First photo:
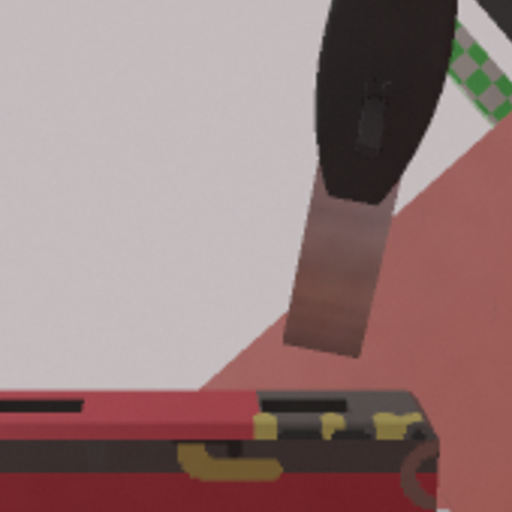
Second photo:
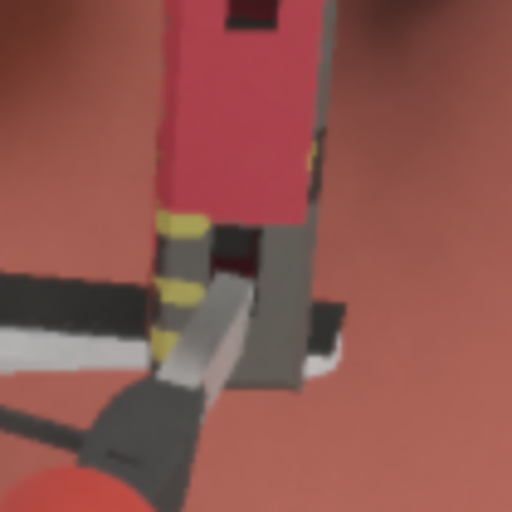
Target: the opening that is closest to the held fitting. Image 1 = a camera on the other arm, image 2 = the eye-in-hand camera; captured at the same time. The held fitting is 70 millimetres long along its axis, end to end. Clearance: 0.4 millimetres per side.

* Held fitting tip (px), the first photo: (321, 343)
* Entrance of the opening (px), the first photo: (305, 406)
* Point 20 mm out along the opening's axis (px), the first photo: (311, 143)
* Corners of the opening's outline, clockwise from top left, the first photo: (260, 399), (346, 399), (351, 412), (262, 412)
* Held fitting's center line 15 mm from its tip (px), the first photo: (361, 161)
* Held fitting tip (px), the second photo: (230, 311)
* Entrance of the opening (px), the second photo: (234, 270)
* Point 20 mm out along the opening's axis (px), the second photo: (242, 380)
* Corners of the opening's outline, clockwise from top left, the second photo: (212, 224), (262, 226), (256, 316), (206, 314)
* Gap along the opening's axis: 5.1 mm
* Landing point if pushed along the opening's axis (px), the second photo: (228, 285)
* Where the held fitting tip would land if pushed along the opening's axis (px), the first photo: (320, 407)
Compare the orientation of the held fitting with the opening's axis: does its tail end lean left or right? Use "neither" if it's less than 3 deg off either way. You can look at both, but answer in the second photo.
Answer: Left
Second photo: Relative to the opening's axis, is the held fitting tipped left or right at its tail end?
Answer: Left
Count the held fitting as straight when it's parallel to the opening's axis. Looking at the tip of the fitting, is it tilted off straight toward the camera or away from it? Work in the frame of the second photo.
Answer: Toward
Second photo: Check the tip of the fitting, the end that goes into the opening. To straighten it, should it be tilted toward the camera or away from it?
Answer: Away from it
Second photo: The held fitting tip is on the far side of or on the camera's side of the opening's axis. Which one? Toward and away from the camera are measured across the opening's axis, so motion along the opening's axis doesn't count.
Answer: Far side
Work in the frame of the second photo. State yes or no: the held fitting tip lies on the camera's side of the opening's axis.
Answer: No
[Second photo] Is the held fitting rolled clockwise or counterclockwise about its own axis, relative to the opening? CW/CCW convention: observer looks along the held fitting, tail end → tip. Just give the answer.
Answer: Clockwise
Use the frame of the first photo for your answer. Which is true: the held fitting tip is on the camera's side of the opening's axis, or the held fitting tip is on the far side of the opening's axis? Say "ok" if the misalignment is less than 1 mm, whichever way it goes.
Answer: ok
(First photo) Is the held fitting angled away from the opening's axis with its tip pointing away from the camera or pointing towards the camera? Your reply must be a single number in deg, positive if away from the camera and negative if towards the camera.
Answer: 16
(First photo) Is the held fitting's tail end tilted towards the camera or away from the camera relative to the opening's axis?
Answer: Towards
